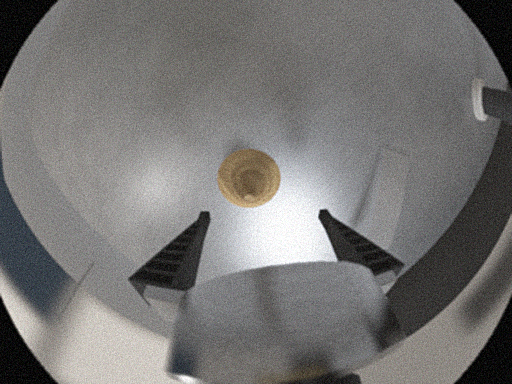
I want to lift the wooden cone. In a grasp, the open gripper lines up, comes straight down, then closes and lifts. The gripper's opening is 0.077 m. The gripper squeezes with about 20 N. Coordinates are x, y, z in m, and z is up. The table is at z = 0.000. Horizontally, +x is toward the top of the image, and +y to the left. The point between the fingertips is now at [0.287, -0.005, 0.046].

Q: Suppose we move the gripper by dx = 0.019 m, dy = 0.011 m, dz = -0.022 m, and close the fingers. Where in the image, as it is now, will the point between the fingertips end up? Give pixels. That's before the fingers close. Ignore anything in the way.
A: [249, 178]

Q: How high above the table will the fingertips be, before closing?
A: 0.024 m

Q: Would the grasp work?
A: No

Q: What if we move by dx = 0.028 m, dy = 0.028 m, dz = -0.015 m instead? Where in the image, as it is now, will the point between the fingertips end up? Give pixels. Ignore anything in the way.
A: [224, 170]

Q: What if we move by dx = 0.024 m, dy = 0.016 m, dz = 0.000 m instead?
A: [240, 183]
